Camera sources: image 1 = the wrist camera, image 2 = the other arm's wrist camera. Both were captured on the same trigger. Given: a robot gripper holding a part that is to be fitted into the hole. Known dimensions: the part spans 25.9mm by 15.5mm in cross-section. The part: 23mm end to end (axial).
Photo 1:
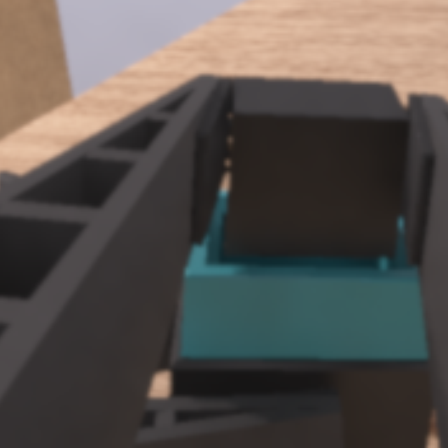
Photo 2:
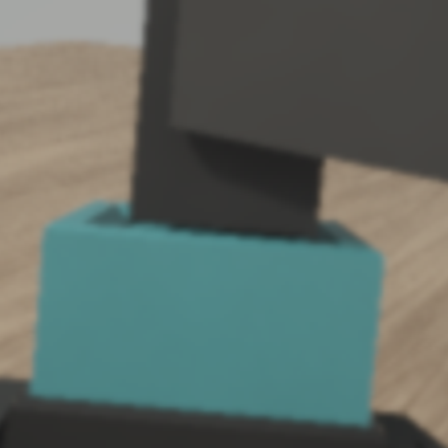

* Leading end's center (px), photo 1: (306, 231)
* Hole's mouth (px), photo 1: (306, 230)
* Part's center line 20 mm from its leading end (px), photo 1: (316, 114)
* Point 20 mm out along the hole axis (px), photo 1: (316, 114)
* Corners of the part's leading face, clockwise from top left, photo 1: (226, 205), (378, 209), (395, 260), (224, 256)
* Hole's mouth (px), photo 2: (215, 221)
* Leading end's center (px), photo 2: (222, 220)
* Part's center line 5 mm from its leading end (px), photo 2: (227, 165)
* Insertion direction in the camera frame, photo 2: [-0.08, 0.99, 0.11]
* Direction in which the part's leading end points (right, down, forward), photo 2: [-0.08, 0.99, 0.11]
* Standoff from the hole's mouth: 0.2 mm
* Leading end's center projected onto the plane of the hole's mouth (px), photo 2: (222, 222)
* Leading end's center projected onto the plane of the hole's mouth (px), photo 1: (306, 232)
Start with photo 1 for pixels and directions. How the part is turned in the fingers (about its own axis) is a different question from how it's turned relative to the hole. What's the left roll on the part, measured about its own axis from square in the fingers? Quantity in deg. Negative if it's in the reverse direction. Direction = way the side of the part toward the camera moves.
-7.2
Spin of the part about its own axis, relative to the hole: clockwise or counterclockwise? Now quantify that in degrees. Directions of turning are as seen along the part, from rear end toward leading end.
0.0°
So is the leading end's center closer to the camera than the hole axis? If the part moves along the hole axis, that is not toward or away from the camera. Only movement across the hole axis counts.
Yes
